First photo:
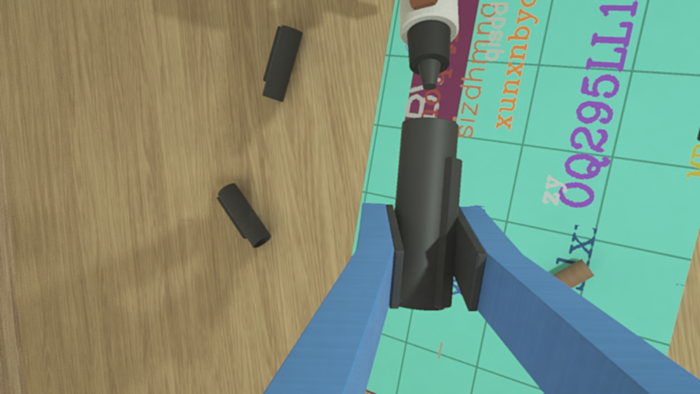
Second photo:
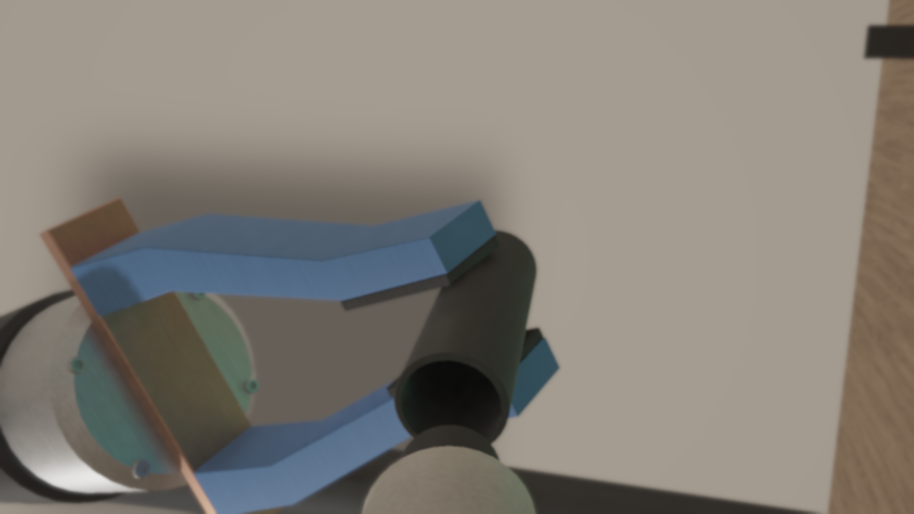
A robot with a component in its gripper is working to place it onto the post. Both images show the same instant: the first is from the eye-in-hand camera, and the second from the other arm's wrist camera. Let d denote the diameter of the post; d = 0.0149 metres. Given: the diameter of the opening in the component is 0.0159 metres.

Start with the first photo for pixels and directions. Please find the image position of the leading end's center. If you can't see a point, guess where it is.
(430, 124)
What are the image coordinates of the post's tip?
(429, 86)
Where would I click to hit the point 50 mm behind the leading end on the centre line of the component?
(417, 280)
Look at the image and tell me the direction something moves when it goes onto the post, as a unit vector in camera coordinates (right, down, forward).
[0.03, -0.96, 0.26]
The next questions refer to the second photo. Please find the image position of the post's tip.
(450, 445)
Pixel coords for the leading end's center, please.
(450, 405)
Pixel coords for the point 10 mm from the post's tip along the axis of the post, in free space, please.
(450, 415)
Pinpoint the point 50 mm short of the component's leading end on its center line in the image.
(491, 282)
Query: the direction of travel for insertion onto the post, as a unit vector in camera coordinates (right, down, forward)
[0.00, 0.22, -0.97]
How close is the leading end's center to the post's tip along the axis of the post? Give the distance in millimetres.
13.4 mm
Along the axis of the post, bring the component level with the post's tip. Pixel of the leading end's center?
(450, 444)
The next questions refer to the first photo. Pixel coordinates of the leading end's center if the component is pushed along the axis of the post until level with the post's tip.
(429, 86)
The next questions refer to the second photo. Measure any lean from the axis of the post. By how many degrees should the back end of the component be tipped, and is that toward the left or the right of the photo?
9.2°, toward the left.
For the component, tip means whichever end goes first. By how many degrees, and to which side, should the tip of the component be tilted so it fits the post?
9.2° to the right
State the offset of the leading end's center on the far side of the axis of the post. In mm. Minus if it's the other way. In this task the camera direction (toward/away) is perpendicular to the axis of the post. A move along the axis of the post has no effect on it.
-0.1
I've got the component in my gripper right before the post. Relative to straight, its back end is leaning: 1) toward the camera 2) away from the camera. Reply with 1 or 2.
1
